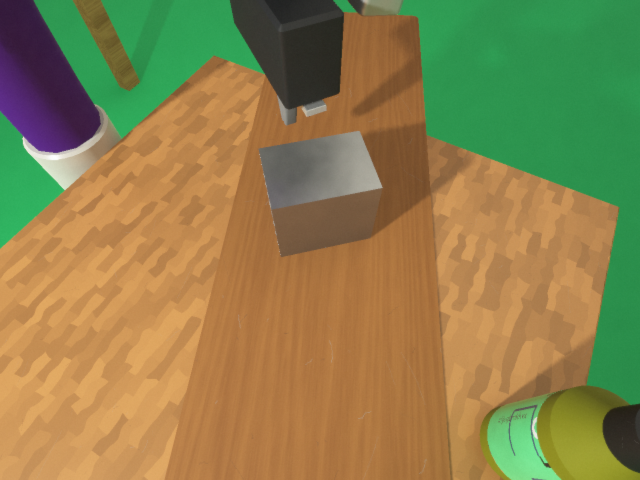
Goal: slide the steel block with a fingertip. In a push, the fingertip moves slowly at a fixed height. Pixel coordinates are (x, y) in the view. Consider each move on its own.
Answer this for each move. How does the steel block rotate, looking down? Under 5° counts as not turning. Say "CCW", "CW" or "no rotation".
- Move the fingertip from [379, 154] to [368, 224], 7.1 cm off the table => CW
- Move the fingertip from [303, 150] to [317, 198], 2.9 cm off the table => no rotation
